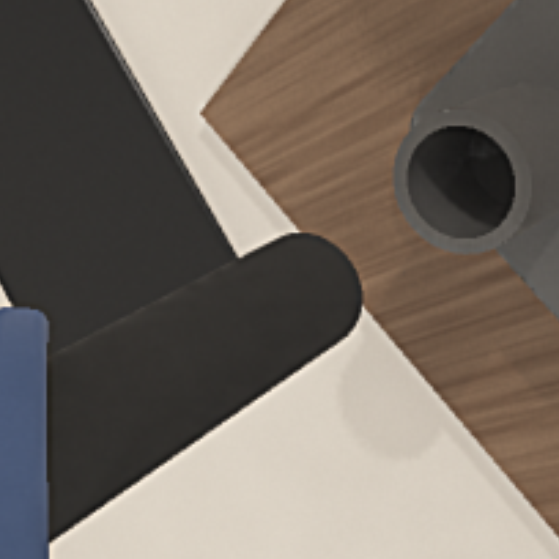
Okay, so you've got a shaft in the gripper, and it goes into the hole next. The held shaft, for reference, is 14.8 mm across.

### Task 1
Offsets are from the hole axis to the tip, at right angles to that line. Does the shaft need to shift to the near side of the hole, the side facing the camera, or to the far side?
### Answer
near

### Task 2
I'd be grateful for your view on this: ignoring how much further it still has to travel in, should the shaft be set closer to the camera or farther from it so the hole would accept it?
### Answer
closer

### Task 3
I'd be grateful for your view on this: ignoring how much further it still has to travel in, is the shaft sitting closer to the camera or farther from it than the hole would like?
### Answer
farther

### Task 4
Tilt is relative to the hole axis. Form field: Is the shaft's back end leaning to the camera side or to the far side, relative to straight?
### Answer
The back end leans 6° to the camera side.

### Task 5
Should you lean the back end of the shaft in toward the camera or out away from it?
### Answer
away

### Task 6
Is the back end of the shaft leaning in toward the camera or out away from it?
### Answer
toward

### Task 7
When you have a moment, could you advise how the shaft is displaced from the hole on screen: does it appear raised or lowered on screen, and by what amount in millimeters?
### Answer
Lowered, 4.1 mm
